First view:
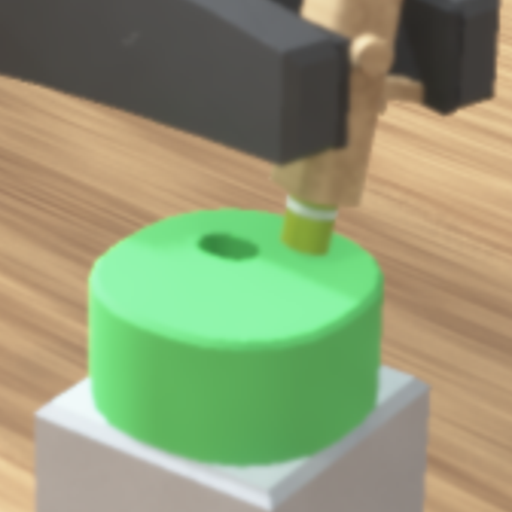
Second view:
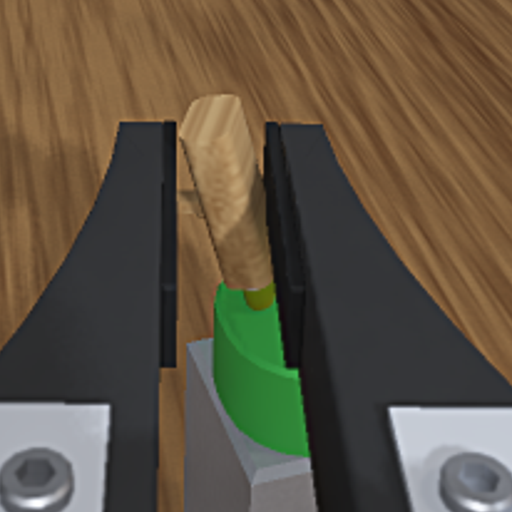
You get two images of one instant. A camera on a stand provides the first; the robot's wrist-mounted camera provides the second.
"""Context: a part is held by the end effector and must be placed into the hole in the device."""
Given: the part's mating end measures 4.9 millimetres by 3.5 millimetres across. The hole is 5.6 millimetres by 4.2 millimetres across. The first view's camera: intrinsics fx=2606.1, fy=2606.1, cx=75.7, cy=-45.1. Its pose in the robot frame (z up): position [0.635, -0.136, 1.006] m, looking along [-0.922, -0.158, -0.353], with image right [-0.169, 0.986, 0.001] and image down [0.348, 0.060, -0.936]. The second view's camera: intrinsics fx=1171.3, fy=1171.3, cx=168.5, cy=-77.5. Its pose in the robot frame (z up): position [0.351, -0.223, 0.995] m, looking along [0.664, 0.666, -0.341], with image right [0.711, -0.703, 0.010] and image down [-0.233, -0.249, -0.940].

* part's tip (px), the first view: (304, 247)
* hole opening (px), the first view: (229, 246)
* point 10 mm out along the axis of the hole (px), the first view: (231, 138)
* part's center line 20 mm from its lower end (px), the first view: (349, 14)
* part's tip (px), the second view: (262, 296)
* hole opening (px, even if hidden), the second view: (301, 327)
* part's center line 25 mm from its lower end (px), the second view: (211, 122)
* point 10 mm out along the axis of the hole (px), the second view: (305, 254)
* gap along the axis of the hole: 0.7 mm
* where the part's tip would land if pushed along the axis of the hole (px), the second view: (261, 300)
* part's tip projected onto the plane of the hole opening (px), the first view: (303, 254)
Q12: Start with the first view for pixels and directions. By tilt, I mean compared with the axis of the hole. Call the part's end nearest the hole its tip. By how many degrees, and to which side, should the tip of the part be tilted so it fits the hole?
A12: 9.1° to the right
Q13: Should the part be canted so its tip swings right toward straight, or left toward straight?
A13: Right
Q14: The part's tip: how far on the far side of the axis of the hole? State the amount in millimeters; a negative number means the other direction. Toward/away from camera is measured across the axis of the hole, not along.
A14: -0.9
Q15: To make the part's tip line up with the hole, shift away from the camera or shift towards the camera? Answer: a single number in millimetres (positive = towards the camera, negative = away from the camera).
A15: -0.9
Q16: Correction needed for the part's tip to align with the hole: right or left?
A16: left
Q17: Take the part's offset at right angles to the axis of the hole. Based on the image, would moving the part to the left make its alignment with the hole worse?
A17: No
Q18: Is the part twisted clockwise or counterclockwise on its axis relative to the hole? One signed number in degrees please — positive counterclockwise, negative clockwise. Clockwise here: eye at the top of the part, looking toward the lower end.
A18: -33.2
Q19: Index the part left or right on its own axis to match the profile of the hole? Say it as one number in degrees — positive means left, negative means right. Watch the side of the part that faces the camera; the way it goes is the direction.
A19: -33.2
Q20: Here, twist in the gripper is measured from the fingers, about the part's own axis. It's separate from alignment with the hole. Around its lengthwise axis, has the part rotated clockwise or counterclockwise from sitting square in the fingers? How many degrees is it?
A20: clockwise, 16.0°
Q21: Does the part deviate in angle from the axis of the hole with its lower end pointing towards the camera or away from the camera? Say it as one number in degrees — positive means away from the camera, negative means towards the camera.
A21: -12.9
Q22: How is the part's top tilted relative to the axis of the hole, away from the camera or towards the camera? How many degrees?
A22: away, 12.9°
